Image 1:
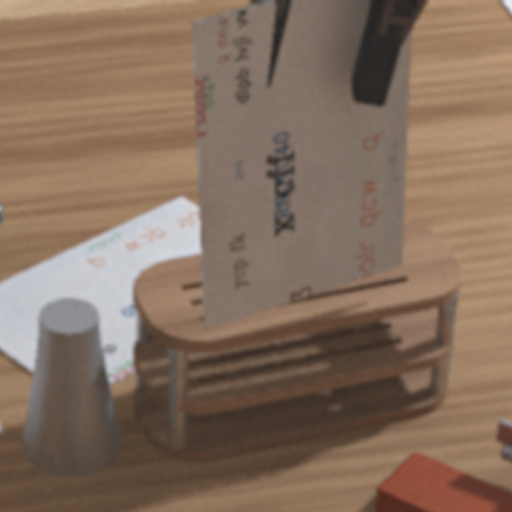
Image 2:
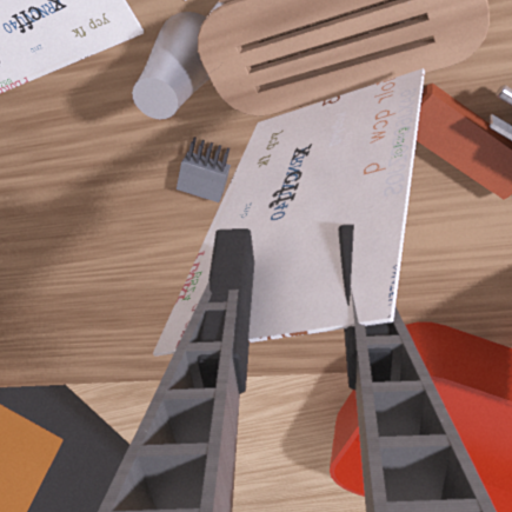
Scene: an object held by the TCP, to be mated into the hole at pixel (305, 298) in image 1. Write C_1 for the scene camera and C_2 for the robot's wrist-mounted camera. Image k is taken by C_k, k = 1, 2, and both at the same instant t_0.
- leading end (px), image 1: (304, 297)
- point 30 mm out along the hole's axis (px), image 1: (311, 195)
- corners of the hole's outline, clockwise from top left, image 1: (199, 315), (404, 276), (407, 281), (202, 320)
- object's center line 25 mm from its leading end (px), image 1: (304, 215)
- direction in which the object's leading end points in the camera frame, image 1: [0.01, 0.67, 0.74]
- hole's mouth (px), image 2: (340, 66)
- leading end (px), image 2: (336, 98)
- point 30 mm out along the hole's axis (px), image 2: (327, 117)
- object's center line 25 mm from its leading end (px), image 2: (320, 149)
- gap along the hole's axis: 6 mm
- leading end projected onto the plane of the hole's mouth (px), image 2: (338, 88)
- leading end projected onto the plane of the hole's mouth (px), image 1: (303, 316)
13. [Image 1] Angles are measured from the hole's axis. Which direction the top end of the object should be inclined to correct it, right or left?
It should be inclined to the right.
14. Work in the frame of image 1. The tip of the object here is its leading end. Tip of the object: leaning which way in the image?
Right
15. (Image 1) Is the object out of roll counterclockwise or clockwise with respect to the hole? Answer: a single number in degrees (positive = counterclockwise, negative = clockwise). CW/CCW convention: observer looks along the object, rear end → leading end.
5
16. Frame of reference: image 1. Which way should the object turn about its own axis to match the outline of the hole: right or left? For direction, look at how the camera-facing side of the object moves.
left
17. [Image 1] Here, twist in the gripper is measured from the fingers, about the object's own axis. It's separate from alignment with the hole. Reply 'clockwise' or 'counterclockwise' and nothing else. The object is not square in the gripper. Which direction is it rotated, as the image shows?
counterclockwise
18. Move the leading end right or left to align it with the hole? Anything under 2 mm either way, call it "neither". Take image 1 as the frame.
neither
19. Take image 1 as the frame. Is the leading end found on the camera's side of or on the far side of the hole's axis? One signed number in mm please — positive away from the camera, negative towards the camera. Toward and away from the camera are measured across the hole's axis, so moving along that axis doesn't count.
-8
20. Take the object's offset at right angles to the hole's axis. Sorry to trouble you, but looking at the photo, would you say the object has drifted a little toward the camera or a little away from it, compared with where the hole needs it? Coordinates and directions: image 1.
toward
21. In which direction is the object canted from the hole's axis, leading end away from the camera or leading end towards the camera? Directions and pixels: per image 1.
away
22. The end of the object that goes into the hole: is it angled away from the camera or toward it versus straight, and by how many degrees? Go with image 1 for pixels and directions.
Away from the camera, 4°
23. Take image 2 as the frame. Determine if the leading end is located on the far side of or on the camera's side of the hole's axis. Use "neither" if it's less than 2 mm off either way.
far side
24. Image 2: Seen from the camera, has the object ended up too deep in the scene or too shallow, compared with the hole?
Too deep
